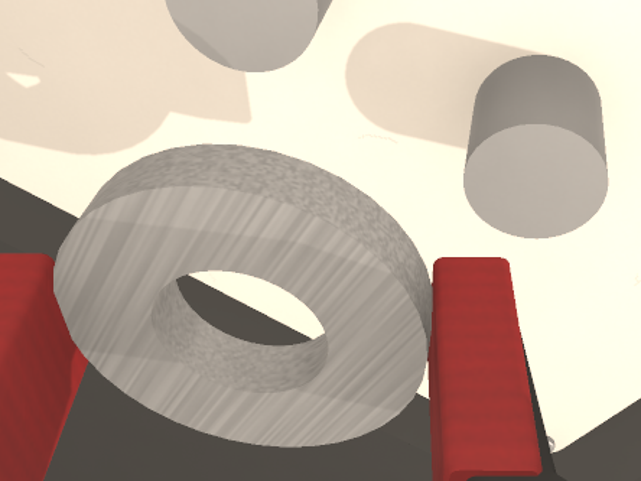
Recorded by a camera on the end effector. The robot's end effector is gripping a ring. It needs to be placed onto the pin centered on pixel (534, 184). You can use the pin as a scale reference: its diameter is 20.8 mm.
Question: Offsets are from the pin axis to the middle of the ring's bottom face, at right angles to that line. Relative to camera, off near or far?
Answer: Far
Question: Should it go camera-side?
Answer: Yes.
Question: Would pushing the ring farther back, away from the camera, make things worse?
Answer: Yes
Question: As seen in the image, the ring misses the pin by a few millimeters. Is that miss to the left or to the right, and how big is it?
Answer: To the left, 34 mm
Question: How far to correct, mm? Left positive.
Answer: -34 mm
